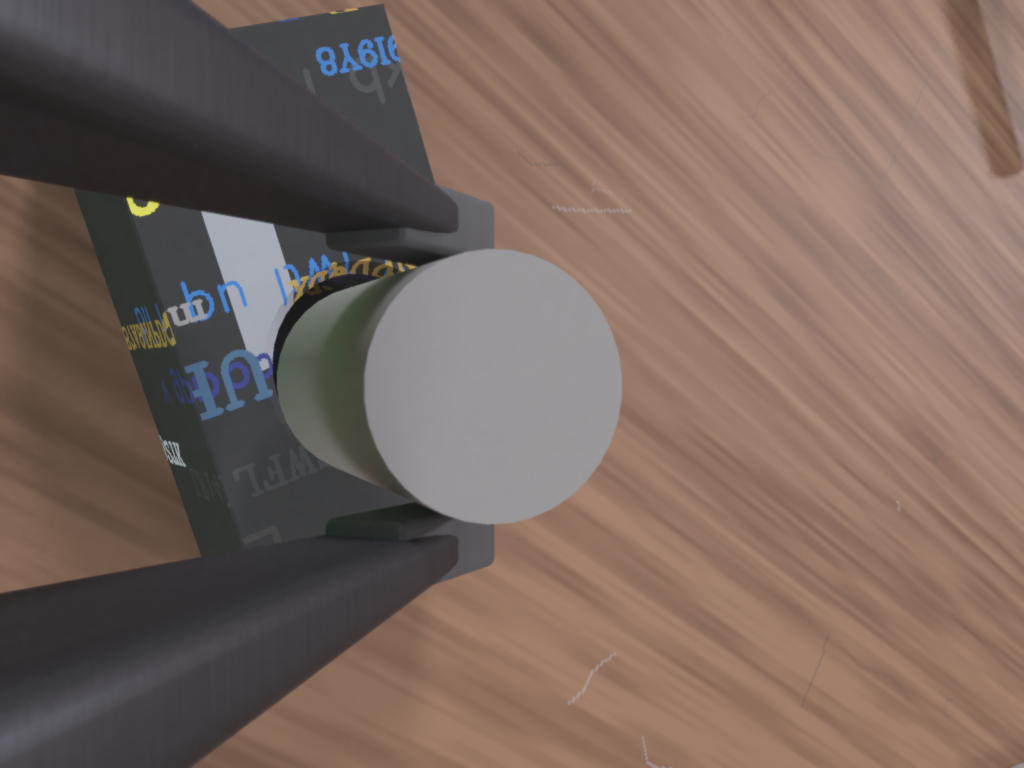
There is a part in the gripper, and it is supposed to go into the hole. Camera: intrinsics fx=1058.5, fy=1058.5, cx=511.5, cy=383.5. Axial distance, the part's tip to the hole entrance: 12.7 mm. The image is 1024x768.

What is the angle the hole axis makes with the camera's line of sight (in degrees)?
24°
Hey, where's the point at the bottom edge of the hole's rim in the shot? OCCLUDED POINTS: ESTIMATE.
(365, 455)
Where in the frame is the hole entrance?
(364, 364)
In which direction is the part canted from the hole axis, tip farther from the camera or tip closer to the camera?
Farther
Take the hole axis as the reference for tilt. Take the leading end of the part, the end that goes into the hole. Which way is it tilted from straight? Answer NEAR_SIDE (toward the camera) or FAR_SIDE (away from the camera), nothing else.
FAR_SIDE
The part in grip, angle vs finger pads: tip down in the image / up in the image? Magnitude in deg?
Up, 1°
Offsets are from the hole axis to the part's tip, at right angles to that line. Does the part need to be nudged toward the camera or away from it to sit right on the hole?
Away from it
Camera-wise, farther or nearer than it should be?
Nearer
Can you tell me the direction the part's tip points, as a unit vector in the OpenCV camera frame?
[-0.36, -0.02, 0.93]
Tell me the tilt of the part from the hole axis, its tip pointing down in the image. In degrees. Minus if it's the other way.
0
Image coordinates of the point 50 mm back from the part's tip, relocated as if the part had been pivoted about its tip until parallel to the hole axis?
(554, 381)
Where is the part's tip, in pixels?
(371, 379)
